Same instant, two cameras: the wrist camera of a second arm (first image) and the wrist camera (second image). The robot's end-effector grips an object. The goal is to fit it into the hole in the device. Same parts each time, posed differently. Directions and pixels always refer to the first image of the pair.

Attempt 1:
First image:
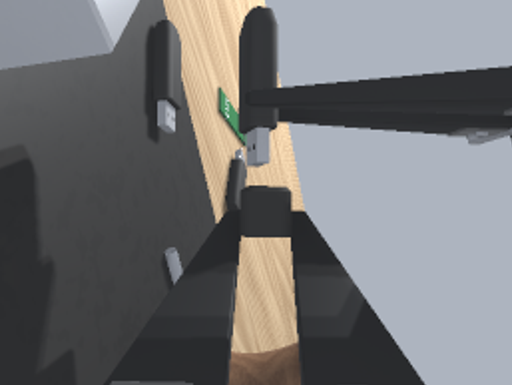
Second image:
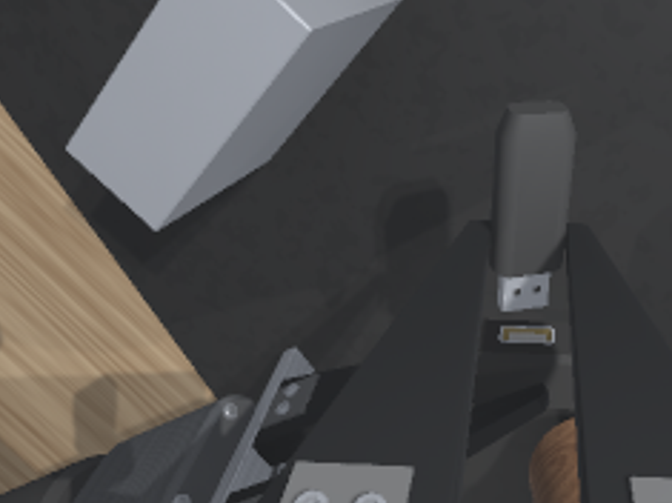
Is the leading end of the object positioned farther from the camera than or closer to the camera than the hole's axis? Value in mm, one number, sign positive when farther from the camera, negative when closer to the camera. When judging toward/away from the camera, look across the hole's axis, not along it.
-1

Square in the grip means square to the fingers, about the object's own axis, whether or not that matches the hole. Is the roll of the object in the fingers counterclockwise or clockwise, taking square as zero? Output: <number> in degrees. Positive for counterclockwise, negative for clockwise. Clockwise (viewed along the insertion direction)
+20.2

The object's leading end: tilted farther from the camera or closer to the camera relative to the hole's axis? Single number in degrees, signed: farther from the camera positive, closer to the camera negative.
-2.5

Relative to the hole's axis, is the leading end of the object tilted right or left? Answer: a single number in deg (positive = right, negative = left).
+0.1

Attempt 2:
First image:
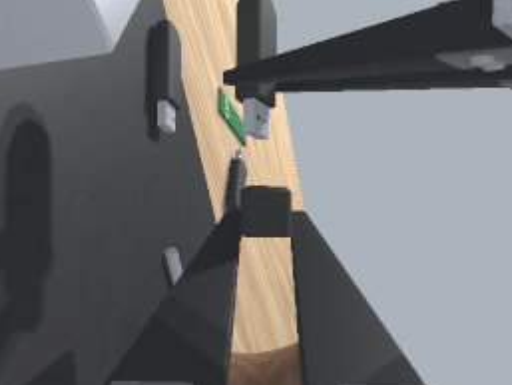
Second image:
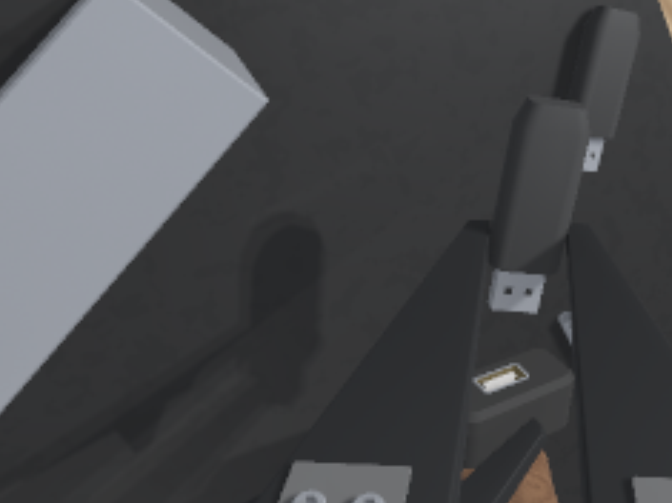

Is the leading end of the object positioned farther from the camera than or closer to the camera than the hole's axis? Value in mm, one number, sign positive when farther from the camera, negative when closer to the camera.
+3

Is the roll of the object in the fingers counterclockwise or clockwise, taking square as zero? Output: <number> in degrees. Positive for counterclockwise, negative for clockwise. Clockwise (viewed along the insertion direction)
+13.4

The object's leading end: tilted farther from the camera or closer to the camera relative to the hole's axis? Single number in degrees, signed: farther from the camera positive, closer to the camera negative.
-6.6

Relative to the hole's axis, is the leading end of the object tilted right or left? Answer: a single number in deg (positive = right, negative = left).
-0.1

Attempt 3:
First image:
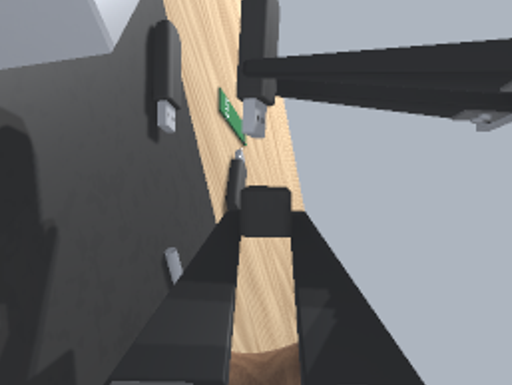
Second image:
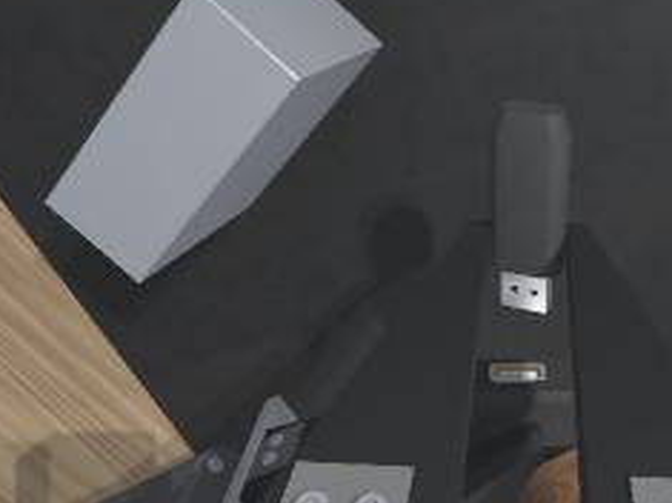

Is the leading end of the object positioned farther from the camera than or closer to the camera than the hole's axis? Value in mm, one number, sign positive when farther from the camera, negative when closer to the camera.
+2

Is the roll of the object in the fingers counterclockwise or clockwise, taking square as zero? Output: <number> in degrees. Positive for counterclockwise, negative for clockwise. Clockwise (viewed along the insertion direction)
-15.7

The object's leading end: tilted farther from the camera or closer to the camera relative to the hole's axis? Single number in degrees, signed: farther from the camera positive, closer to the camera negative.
-0.3

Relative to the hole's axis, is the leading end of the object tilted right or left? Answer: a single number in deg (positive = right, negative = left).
-3.0
